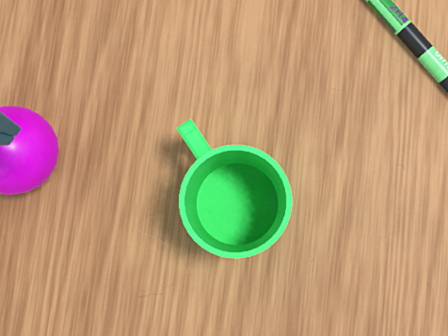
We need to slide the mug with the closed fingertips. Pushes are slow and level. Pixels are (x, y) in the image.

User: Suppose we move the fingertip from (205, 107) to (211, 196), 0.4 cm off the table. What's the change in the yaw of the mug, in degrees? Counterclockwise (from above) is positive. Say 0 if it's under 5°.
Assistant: 44

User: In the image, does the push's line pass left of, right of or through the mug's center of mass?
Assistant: Left of it

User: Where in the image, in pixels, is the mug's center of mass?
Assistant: (231, 195)

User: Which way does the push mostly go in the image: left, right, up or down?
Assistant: down
